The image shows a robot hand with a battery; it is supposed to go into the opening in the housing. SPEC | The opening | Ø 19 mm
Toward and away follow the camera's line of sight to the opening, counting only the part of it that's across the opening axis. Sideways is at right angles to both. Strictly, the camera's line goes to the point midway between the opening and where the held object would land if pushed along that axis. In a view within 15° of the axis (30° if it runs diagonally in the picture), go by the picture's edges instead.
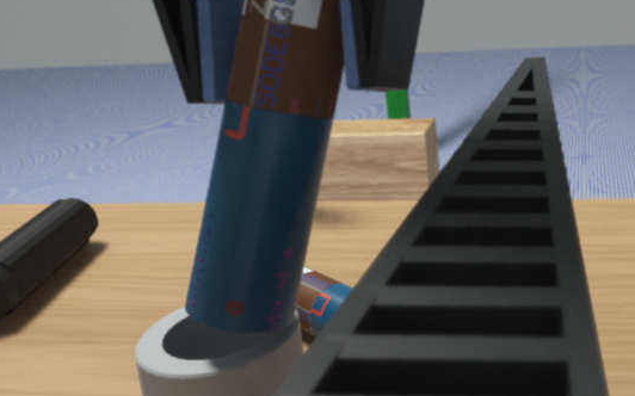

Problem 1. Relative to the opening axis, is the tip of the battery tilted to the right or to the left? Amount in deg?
18 deg left
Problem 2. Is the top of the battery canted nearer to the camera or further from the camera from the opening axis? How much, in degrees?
5 deg further
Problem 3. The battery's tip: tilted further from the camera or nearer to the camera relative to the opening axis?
Nearer
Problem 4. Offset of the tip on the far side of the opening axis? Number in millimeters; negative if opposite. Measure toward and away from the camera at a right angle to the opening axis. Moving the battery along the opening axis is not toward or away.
-4.2
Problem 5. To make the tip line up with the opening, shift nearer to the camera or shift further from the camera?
Further
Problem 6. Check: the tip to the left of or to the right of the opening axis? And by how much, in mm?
3.8 mm right
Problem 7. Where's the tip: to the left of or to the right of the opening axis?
Right
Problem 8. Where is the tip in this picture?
(240, 313)
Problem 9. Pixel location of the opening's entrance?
(219, 329)
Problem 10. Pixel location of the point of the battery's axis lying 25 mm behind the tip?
(268, 172)
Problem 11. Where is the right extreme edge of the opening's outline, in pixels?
(273, 316)
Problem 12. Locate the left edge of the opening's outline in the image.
(161, 343)
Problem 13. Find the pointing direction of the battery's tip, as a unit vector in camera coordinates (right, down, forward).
[-0.20, 0.98, 0.02]
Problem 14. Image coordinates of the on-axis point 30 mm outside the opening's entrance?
(194, 169)
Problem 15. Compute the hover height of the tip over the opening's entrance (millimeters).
4.3
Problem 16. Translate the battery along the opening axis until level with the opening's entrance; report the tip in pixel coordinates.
(243, 335)
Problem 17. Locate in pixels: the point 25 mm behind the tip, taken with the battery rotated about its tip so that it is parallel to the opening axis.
(219, 176)
